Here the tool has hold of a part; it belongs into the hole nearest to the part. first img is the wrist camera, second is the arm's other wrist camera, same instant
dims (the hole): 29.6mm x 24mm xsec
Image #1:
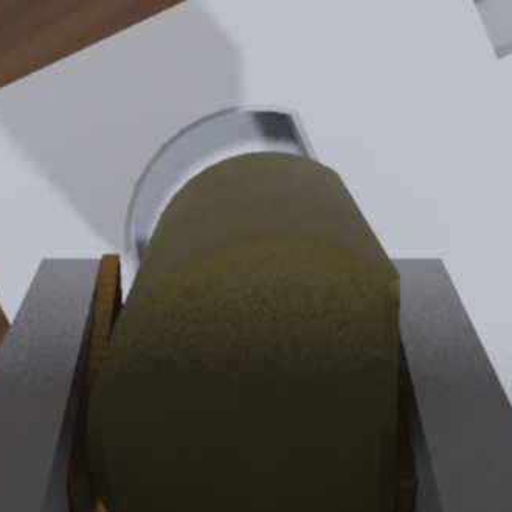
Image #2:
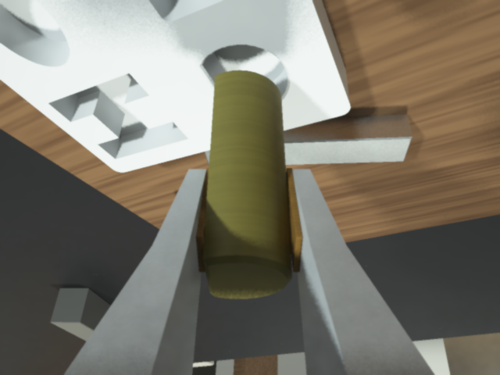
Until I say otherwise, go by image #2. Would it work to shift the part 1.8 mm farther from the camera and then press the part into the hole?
No. Swing the part's tail end 2° left, pivoting on its tip. Turn it 25° counterclockwise, as seen from its tail end. Then make that move, and push it straight in.

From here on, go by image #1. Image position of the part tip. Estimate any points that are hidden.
(267, 270)

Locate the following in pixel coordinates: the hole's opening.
(259, 241)

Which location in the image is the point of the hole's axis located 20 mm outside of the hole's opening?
(270, 270)

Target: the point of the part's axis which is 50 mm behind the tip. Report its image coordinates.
(280, 397)

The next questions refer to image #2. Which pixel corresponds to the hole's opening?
(243, 82)

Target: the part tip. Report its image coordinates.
(240, 99)

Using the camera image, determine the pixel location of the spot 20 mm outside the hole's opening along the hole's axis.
(240, 129)

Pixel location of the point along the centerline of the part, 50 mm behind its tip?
(238, 243)

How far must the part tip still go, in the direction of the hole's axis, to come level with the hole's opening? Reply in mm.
9.3 mm

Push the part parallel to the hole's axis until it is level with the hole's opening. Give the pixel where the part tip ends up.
(242, 78)

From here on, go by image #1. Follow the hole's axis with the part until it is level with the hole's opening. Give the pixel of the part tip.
(262, 257)
